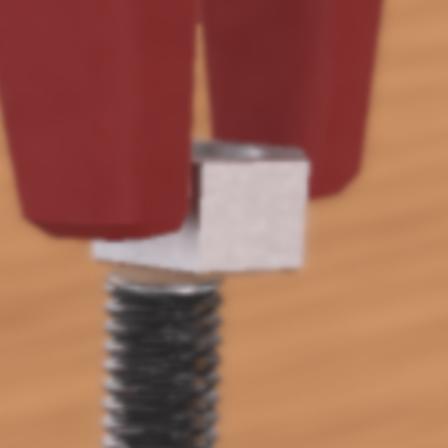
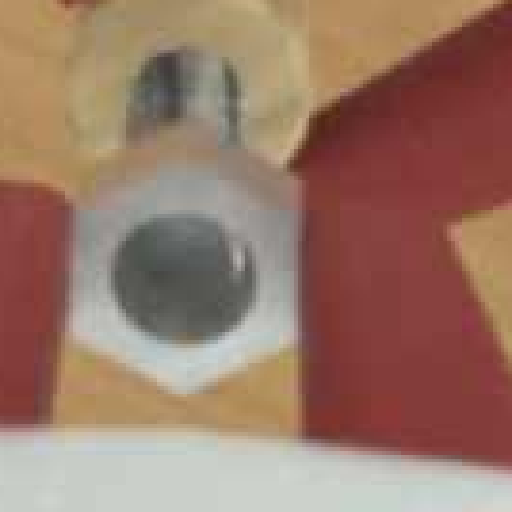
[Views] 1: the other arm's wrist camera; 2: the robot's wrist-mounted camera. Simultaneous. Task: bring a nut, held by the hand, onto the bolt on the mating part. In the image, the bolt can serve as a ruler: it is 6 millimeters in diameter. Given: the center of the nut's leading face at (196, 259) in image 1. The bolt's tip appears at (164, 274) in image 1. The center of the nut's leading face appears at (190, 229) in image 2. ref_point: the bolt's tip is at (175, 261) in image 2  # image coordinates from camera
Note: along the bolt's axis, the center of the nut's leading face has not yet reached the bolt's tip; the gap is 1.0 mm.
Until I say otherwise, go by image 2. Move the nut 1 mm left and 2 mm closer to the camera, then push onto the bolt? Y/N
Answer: No. That move goes the wrong way. Shift the nut 1 mm left and 2 mm farther from the camera. Then guide it straight on.

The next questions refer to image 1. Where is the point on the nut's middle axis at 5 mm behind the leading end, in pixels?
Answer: (201, 152)

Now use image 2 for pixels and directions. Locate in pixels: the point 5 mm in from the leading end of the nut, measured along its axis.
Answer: (183, 278)

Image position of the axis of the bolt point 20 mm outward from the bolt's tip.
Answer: (160, 489)

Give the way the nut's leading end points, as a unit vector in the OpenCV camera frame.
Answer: [0.06, -0.39, 0.92]

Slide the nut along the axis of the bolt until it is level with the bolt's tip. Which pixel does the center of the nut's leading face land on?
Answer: (190, 219)

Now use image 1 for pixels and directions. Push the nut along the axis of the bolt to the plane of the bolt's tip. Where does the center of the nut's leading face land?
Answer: (195, 281)
